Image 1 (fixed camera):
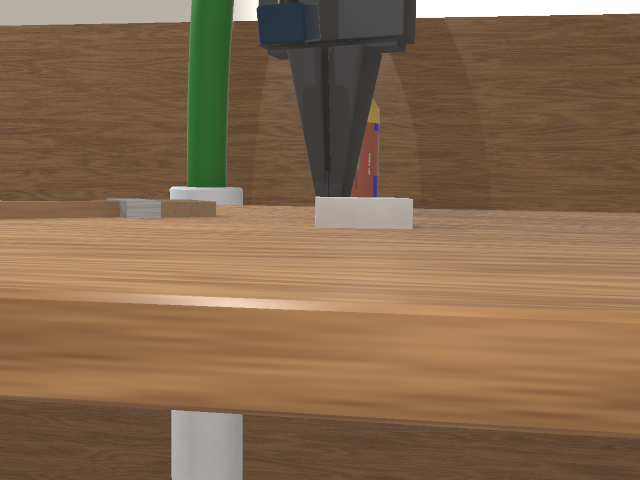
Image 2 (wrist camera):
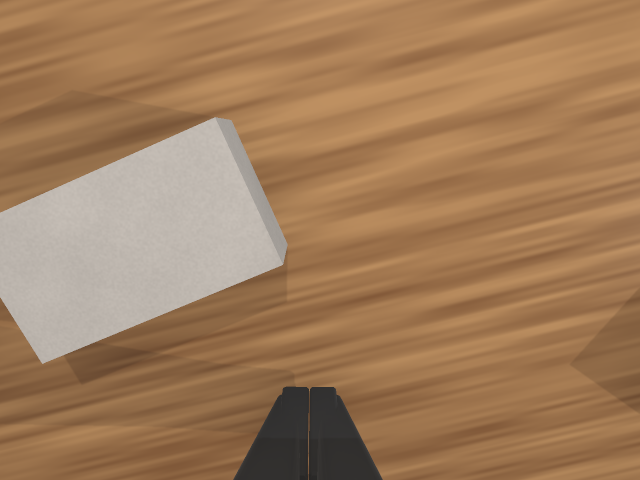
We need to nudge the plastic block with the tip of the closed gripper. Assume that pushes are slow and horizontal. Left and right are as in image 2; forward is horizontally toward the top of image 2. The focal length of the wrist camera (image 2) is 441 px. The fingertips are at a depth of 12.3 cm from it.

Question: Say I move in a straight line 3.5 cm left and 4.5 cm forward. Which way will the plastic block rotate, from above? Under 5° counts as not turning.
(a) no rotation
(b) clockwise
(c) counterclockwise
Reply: a
